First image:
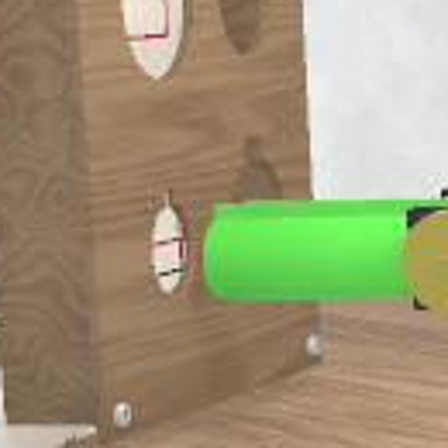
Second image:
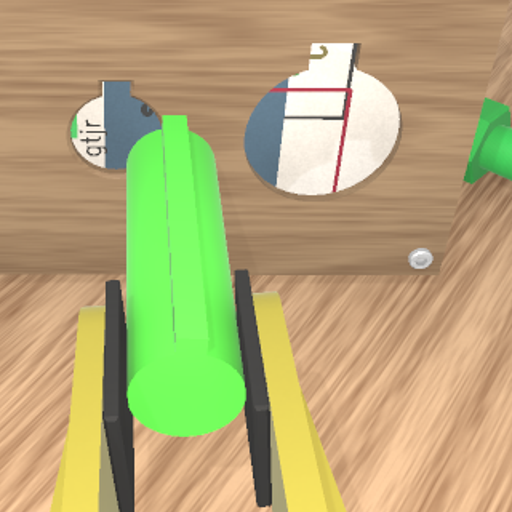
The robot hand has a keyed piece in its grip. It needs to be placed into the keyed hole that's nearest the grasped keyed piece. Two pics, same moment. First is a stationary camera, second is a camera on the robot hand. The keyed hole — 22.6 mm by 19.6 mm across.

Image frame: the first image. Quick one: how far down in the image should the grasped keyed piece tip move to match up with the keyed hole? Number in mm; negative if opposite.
-2.2
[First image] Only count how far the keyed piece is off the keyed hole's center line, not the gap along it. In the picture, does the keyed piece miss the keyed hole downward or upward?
It misses downward in the picture.
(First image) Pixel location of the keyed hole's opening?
[174, 249]
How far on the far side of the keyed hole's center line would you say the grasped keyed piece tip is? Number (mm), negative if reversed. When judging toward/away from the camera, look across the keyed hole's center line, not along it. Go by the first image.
11.8
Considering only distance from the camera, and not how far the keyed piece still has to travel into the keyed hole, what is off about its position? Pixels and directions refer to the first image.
It is too far from the camera
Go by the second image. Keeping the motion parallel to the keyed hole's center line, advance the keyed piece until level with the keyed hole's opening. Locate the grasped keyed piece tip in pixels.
[169, 151]
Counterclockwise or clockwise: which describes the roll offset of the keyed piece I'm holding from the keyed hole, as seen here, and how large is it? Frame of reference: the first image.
Clockwise, 2°.
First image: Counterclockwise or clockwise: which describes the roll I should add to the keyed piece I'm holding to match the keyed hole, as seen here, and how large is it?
Counterclockwise, 2°.
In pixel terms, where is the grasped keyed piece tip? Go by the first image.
[221, 258]
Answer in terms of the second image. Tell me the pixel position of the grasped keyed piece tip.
[170, 166]
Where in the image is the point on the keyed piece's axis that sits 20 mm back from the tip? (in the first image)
[301, 257]
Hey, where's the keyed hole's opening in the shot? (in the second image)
[116, 137]
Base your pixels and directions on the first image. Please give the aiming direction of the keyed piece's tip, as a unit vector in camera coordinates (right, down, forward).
[-0.89, -0.04, 0.46]
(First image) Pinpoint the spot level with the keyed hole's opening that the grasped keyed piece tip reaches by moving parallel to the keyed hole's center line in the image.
[198, 258]
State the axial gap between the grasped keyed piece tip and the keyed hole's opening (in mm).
5.9
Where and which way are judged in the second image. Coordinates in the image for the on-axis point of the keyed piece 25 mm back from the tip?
[175, 238]
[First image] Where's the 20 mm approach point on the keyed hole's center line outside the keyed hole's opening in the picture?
[255, 247]
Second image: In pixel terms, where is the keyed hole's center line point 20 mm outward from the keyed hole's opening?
[115, 190]
